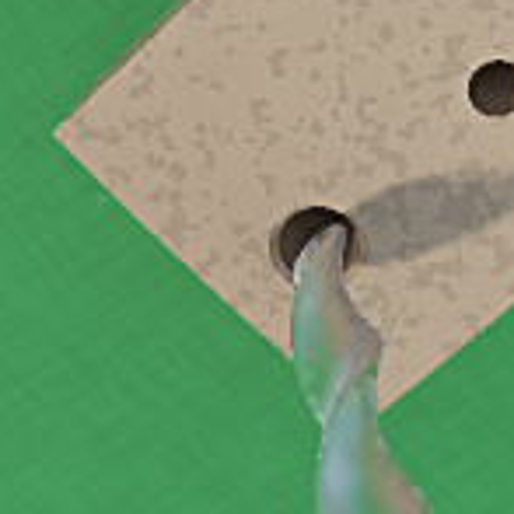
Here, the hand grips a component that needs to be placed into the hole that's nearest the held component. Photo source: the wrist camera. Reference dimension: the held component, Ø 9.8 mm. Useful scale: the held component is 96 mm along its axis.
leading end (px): [319, 255]
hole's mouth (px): [318, 247]
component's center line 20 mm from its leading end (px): [340, 360]
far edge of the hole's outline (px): [319, 284]
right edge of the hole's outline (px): [360, 246]
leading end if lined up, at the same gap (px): [318, 255]
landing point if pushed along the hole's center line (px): [319, 247]
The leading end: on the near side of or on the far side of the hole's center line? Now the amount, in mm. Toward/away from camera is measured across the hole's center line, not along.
0.0 mm
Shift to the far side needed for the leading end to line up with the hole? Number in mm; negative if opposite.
0.0
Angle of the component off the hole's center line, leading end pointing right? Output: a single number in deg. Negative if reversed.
-6
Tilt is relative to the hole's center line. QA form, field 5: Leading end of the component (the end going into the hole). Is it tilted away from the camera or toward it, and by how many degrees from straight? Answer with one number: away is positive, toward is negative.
-10°
